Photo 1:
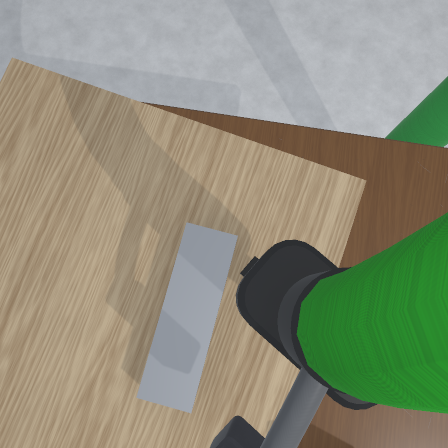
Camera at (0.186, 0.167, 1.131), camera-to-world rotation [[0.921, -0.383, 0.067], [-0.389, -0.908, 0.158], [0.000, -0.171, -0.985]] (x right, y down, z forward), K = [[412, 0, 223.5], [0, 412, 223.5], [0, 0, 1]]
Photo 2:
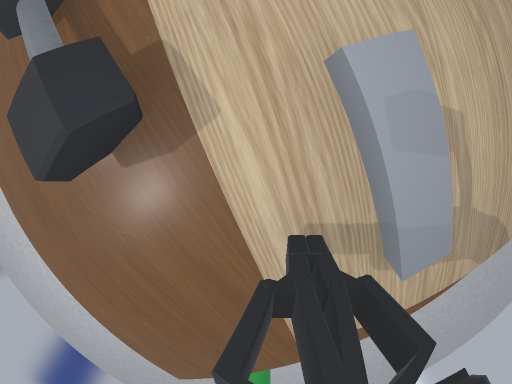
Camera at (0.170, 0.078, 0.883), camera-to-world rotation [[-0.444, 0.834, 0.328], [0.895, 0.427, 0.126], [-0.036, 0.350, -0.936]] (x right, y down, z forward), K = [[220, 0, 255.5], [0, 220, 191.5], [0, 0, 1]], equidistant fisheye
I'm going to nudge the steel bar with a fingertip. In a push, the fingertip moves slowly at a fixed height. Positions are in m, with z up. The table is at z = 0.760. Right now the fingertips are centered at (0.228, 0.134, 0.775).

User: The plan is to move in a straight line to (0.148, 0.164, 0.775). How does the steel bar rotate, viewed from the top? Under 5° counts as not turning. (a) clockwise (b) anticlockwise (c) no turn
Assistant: c
